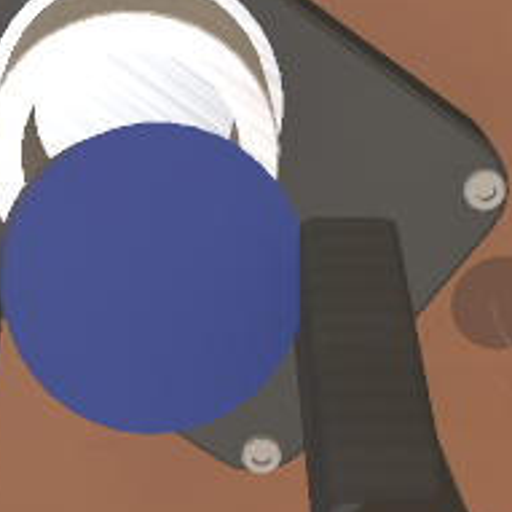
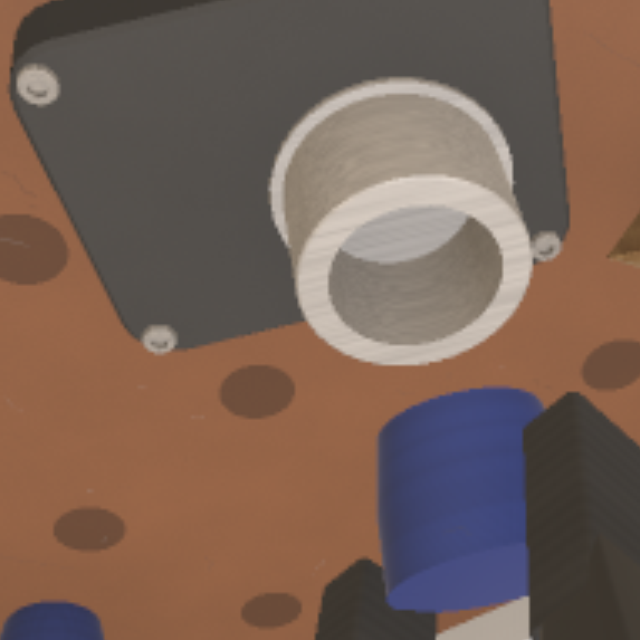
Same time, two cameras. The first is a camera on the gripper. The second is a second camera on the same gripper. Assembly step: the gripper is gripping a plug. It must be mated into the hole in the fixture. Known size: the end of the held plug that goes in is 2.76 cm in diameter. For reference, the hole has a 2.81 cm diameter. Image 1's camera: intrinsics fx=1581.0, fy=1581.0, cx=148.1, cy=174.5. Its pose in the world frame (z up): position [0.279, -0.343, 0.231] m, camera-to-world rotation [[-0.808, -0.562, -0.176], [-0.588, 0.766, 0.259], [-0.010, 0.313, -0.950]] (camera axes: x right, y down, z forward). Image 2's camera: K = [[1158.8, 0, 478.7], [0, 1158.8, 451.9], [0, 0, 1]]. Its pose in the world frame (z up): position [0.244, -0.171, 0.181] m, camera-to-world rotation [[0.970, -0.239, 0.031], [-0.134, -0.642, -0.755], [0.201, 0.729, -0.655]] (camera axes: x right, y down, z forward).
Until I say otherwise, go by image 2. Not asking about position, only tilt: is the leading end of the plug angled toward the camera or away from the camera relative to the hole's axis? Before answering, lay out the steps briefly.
If it were straight, the plug would be seen about 48° from end-on
It's seen about 68° from end-on
Its back end leans 68 - 48 = 20° away from the camera, so its leading end points toward the camera
Final answer: Toward

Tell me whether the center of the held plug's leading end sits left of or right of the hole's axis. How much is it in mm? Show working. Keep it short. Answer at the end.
Leading end at [460, 425], hole at [416, 279]
Gap along the axis ≈ 33.9 mm
Pushed straight in, it lands at [419, 272]
Its miss has a component of 4.5 px right
Scale that way ≈ 6.33 px/mm
Offset = 4.5 / 6.33 = 0.7 mm
Final answer: Right, 0.7 mm

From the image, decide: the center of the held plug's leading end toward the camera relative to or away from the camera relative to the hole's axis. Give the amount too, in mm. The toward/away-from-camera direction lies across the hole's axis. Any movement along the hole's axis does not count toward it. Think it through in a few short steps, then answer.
Image 2: leading end at [460, 425], hole at [416, 279]
Image 1: leading end at [112, 258], hole at [130, 156]
Let g be the gap along the axis, d the offset away from image 2's camera, and s the offset to the right in image 2
s ≈ 0.7 mm
In image 2 it looks 20.9 mm out along the axis: 0.64 g + 0.76 d = 20.9
In image 1 it looks 11.0 mm out along the axis: 0.3 g - 0.82 d - 0.48 s = 11.0
Solving: g = 34.2 mm, d = -1.3 mm
Final answer: Toward, 1.3 mm
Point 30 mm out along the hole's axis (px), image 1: [125, 239]
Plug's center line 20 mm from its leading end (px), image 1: [152, 276]
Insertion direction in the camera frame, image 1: [0.01, -0.31, 0.95]
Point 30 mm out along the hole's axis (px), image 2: [451, 412]
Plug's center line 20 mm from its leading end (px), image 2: [492, 562]
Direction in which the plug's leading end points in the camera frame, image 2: [-0.22, -0.91, 0.35]
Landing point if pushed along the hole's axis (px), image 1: [120, 161]
